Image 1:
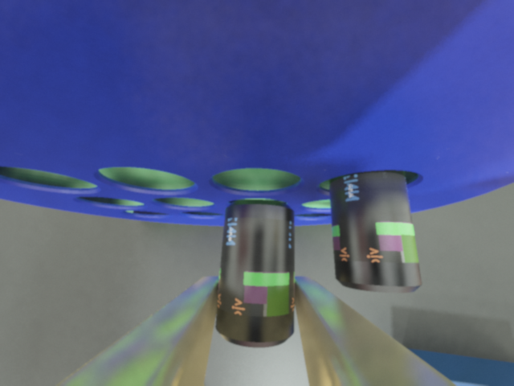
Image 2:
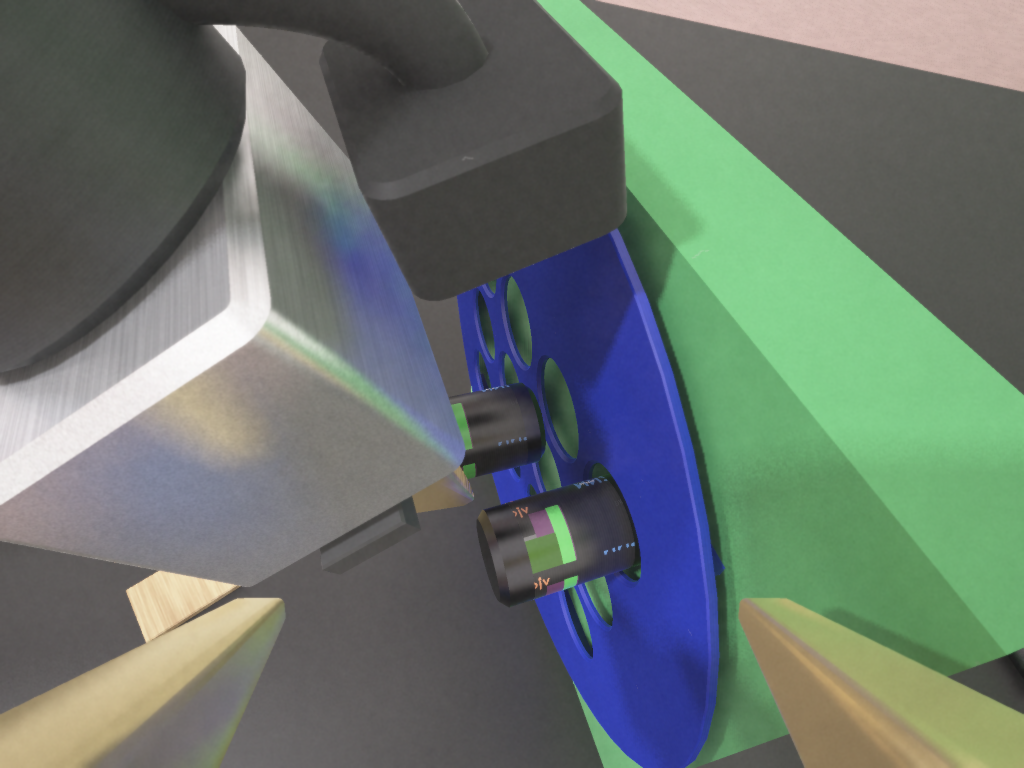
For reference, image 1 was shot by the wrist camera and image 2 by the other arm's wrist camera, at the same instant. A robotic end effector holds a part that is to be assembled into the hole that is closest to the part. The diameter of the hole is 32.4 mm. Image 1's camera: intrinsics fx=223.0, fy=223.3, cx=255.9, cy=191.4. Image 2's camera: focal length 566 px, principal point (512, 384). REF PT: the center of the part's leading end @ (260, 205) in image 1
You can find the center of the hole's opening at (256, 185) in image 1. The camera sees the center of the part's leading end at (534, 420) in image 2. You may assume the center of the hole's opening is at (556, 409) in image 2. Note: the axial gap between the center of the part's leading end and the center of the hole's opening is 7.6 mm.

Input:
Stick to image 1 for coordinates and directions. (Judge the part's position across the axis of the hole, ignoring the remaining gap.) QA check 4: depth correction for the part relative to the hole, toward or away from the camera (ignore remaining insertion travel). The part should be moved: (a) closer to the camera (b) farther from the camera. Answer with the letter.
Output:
a

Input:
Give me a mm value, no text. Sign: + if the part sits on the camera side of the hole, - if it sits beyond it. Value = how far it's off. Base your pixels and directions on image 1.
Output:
-1.1

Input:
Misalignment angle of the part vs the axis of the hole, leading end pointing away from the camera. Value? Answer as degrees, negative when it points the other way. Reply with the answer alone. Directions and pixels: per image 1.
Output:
0.0

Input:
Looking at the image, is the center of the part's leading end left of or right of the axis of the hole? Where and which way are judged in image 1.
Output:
right
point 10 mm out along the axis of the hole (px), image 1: (256, 211)
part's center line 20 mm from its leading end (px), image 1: (257, 263)
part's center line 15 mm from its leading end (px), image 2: (487, 431)
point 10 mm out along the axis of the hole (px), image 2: (525, 417)
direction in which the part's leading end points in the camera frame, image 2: [0.96, -0.20, 0.21]
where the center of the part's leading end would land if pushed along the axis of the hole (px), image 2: (557, 414)
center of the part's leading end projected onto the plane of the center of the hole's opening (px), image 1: (260, 185)
